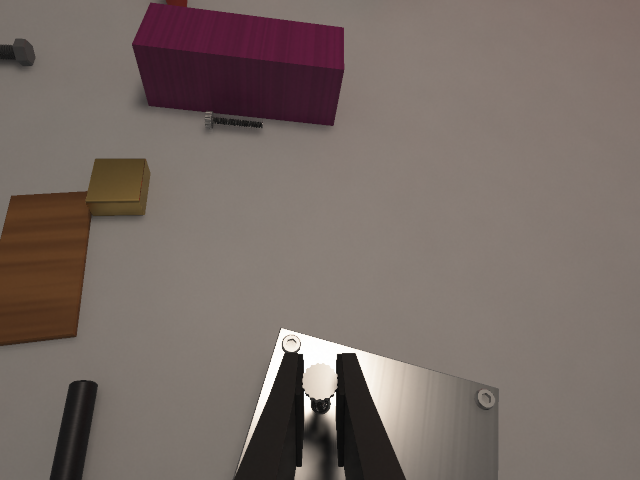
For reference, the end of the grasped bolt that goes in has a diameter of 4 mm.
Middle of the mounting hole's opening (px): [320, 403]
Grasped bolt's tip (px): [320, 405]
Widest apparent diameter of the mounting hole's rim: 18 px
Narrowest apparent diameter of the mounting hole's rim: 17 px
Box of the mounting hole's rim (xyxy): [312, 394, 328, 412]
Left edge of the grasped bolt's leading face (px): [314, 405]
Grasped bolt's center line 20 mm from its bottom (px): [320, 390]
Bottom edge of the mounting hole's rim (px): [320, 412]
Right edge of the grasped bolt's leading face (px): [326, 405]
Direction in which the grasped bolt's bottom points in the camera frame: [0.00, 0.54, 0.84]

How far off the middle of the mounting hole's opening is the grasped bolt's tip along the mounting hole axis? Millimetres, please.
Hard to tell when looking along the axis: probably 0 to 9 mm. A look from the side would help.
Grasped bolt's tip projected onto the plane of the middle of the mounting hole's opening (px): [319, 407]

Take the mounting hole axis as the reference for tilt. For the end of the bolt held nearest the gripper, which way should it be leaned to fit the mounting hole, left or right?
right

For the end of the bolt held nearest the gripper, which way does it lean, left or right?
left

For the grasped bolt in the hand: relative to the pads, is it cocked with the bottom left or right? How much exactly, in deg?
0°

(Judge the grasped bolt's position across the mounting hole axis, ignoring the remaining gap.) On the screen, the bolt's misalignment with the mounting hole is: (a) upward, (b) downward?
(b) downward

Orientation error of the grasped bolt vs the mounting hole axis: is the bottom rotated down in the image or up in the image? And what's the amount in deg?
0°
